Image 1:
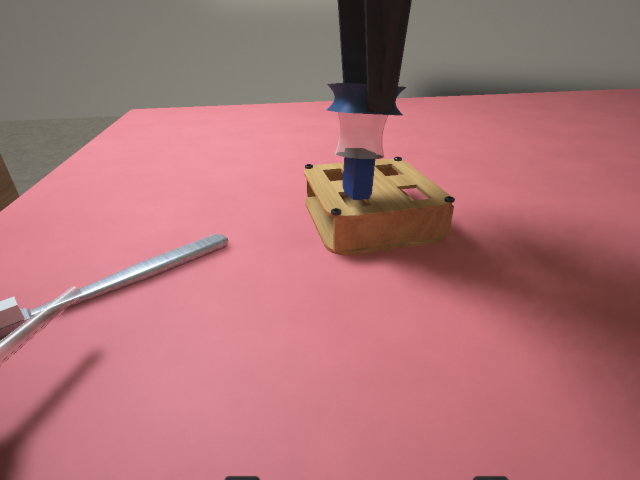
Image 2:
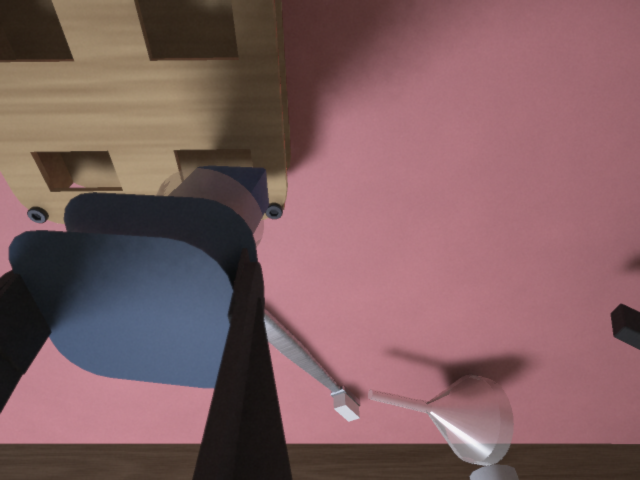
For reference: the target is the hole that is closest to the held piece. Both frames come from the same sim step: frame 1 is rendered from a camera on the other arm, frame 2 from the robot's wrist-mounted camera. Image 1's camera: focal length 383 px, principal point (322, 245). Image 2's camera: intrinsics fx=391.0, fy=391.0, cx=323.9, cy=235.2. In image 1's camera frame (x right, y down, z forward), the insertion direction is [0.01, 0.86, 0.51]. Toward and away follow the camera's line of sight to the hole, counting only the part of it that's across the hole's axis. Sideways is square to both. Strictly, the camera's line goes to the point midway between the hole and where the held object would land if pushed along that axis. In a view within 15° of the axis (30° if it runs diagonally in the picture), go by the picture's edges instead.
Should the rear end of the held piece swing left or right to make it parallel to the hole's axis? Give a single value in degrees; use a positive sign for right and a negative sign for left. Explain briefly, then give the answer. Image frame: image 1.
Tip at (356, 196)
50 mm back along its center line: (362, 114)
If it were straight, that would be at (359, 116)
The difference has a component of 3.9 px right
At about 1.71 px/mm, that's 3.9 / 1.71 = 2.3 mm
Its rear end leans asin(2.3 / 50) = 3° that way, so its tip points left
Answer: -3

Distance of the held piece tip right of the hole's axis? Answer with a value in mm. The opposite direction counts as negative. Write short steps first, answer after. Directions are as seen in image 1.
Tip at (356, 196), hole at (353, 198)
Gap along the axis ≈ 5.3 mm
Pushed straight in, it lands at (355, 203)
Its miss has a component of 2.1 px right
Scale that way ≈ 1.52 px/mm
Offset = 2.1 / 1.52 = 1.4 mm
Answer: 1.4

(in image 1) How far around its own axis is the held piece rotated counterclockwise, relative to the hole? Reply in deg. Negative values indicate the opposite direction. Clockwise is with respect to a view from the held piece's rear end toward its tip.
1

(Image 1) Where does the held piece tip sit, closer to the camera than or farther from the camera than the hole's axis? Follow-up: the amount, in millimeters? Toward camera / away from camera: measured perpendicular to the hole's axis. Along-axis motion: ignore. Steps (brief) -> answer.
Image 1: tip at (356, 196), hole at (353, 198)
Image 2: tip at (238, 180), hole at (216, 170)
Let g be the gap along the axis, d the offset away from image 1's camera, and s the offset to the right in image 1
s ≈ 1.4 mm
In image 1 it looks 1.5 mm out along the axis: 0.92 g + 0.4 d = 1.5
In image 2 it looks 8.0 mm across the axis (right is positive): -0.98 d - 0.18 s = 8.0
Solving: g = 5.3 mm, d = -8.4 mm
Answer: 8.4 mm closer

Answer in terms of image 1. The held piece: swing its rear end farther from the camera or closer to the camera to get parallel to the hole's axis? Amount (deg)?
10 degrees closer

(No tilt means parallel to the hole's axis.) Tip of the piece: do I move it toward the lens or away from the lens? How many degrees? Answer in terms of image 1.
Away from the lens, 10°

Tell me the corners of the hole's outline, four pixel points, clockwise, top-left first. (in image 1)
(337, 192), (359, 190), (371, 205), (348, 207)

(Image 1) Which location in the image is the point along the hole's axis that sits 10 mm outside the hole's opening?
(354, 184)

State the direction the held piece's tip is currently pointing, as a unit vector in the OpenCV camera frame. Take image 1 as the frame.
[-0.05, 0.93, 0.35]

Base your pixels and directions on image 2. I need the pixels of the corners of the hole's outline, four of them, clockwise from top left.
(173, 149), (250, 148), (255, 188), (183, 189)

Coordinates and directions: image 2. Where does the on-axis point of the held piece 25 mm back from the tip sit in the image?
(210, 216)

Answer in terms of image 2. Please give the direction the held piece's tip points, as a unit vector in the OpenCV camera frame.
[0.13, -0.53, 0.84]

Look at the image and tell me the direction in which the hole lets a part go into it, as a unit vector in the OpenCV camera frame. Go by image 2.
[-0.02, -0.62, 0.79]

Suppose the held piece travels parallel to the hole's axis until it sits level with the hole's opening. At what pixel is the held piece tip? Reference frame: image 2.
(240, 172)
